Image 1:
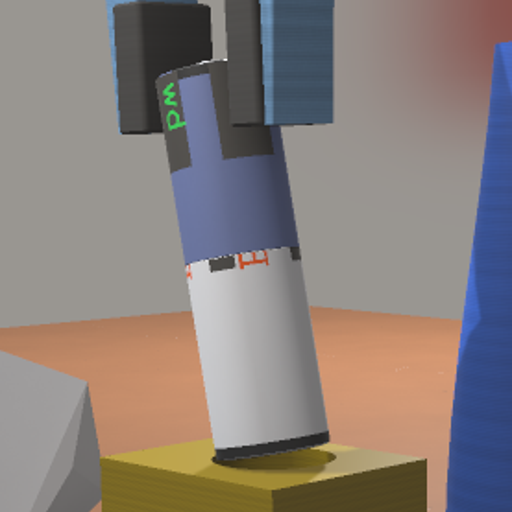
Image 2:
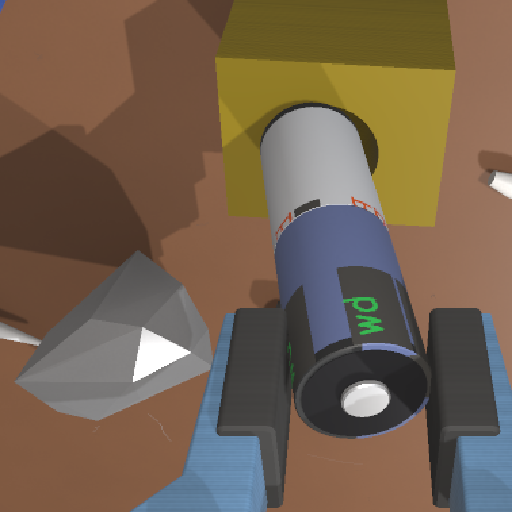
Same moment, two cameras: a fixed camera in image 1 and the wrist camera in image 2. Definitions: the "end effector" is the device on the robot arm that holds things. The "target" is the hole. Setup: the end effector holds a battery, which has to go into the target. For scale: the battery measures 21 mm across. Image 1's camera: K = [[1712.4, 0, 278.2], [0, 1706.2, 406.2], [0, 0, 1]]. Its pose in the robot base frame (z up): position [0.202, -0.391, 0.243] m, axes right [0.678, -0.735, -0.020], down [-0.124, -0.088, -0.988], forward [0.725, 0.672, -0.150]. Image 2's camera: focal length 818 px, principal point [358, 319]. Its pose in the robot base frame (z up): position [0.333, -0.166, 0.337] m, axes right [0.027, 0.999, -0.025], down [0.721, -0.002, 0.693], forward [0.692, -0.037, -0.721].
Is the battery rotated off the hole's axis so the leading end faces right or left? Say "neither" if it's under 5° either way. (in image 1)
Right
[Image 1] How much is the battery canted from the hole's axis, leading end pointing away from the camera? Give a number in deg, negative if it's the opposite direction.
-7
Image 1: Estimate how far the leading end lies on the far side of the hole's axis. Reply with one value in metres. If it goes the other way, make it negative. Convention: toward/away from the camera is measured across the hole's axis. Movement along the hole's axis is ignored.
-0.0040
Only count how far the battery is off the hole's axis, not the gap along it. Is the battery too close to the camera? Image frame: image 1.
Yes.
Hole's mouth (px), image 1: [273, 458]
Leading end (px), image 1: [273, 451]
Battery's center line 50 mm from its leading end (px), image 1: [230, 180]
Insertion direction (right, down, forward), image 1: [0.02, 0.99, 0.15]
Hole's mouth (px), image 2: [324, 153]
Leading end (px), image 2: [309, 146]
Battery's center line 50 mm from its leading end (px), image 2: [345, 305]
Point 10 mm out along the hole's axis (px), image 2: [321, 180]
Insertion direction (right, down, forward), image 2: [0.03, -0.69, 0.72]
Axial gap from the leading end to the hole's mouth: 0.0019 m
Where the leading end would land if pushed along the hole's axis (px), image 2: [310, 142]
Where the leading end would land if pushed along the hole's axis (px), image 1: [273, 462]
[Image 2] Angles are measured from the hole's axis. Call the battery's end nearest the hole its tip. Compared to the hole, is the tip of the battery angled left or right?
Left.
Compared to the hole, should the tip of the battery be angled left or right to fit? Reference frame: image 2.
Right.
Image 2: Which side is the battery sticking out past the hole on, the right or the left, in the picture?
left
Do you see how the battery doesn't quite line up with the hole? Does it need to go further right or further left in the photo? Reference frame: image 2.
It needs to go further right.
